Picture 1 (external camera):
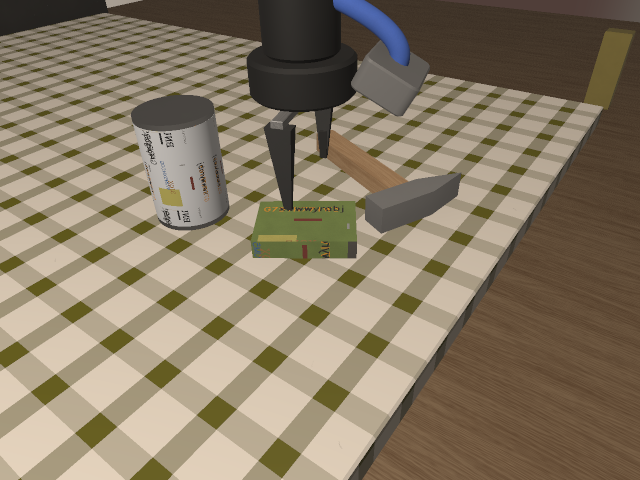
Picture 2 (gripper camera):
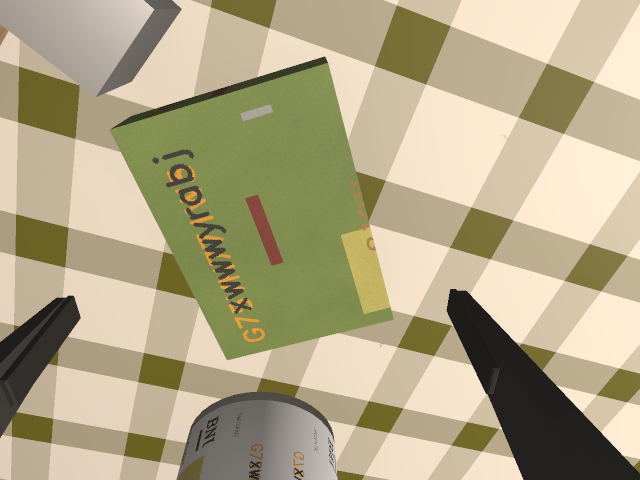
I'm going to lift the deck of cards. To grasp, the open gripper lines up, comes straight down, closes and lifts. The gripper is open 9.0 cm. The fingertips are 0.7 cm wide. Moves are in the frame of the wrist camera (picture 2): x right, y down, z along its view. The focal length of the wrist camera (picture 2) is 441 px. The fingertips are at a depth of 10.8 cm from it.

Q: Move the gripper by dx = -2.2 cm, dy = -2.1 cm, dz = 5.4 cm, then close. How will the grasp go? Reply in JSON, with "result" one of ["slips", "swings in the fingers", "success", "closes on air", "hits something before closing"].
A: {"result": "hits something before closing"}

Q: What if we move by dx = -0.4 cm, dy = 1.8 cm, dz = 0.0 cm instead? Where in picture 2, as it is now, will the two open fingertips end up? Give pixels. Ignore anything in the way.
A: (59, 379) and (429, 371)

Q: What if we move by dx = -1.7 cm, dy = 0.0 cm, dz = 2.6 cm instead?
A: (70, 293) and (369, 288)

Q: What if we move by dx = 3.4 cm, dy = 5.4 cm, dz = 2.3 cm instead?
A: (236, 478) and (539, 469)

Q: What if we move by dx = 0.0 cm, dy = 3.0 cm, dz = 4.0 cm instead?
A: (144, 377) and (413, 371)

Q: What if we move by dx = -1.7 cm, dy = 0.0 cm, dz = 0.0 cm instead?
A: (7, 306) and (378, 299)
